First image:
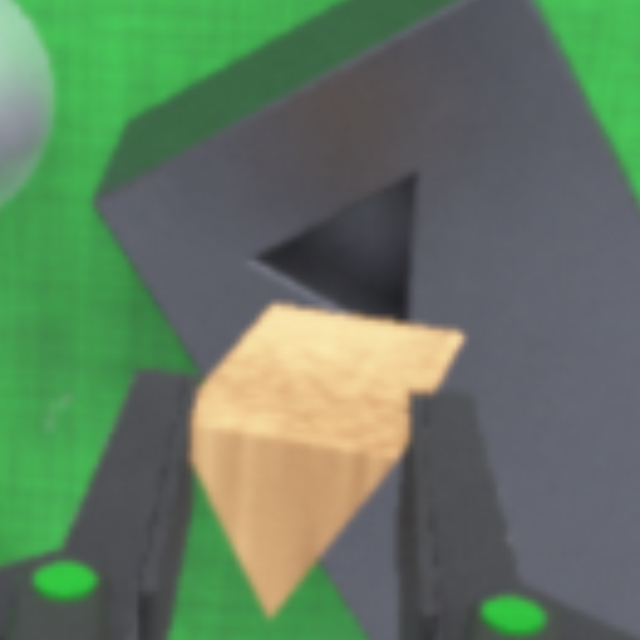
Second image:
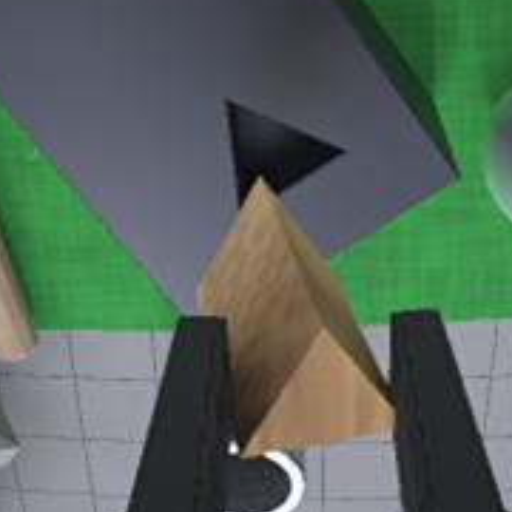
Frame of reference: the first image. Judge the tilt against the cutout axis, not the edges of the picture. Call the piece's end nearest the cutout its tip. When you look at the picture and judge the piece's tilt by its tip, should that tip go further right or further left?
The tip should go further left.

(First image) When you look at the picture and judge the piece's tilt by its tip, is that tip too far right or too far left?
The tip is too far right.

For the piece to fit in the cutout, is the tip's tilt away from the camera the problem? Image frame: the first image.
Yes

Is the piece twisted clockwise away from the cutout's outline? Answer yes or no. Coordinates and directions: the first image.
Yes

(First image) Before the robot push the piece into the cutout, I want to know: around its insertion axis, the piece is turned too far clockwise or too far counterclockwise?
Too far clockwise
